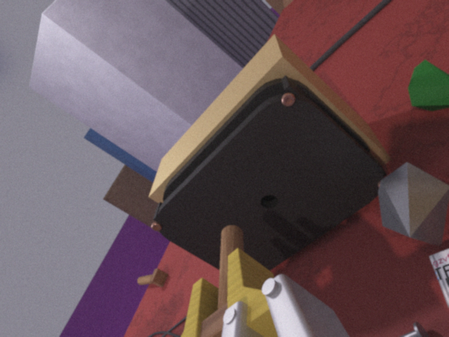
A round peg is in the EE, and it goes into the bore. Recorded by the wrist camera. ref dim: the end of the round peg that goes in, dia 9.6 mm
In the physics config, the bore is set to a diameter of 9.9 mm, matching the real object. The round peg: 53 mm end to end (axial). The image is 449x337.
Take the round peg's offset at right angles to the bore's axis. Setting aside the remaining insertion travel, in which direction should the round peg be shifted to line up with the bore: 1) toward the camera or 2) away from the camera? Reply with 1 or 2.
2
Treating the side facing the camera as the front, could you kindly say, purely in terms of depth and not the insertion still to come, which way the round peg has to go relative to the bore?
Toward the back
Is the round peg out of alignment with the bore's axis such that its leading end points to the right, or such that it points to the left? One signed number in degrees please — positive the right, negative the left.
-1
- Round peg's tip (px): [232, 233]
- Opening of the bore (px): [269, 201]
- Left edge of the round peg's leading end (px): [221, 234]
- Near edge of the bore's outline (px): [269, 195]
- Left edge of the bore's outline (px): [260, 202]
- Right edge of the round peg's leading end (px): [242, 233]
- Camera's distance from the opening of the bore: 19.4 cm
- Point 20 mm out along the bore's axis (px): [272, 227]
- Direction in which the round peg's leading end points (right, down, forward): [0.02, -0.46, 0.89]
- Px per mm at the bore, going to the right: 1.8
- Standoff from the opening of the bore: 39.4 mm
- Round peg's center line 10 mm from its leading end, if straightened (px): [231, 251]
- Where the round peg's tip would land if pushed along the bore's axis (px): [233, 180]
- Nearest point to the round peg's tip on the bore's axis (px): [275, 256]
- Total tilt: 7°
